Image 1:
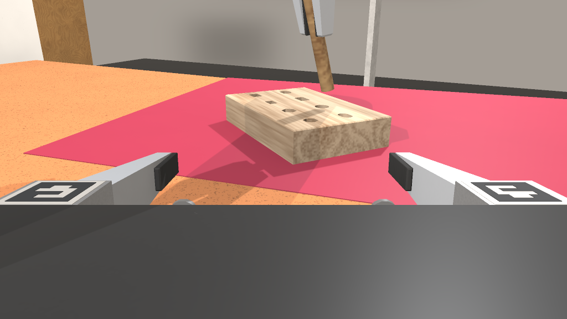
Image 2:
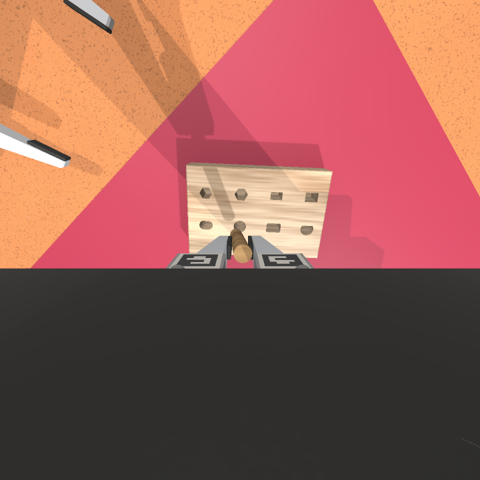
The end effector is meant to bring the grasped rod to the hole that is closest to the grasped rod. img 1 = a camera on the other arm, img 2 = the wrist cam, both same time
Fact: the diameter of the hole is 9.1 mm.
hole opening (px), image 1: [321, 106]
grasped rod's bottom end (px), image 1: [327, 89]
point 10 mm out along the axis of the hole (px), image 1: [322, 91]
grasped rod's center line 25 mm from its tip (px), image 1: [320, 50]
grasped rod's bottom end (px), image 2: [236, 234]
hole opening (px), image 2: [239, 226]
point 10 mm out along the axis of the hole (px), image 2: [239, 231]
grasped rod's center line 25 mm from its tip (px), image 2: [237, 239]
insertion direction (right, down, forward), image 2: [0.00, -0.38, 0.92]
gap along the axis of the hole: 11 mm
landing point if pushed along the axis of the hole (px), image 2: [236, 229]
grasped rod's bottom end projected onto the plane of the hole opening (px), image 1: [326, 107]
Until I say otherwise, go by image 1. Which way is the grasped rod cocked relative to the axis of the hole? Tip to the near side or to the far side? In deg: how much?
5° to the far side
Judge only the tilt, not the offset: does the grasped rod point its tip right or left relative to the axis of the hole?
right
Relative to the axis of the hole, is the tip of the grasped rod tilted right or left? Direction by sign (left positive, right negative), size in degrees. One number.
-13
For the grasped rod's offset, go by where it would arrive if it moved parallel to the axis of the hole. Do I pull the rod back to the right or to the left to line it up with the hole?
left
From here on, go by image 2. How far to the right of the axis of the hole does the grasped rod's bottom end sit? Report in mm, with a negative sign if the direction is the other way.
-3
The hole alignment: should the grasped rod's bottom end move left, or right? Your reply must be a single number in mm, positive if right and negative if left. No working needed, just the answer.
3
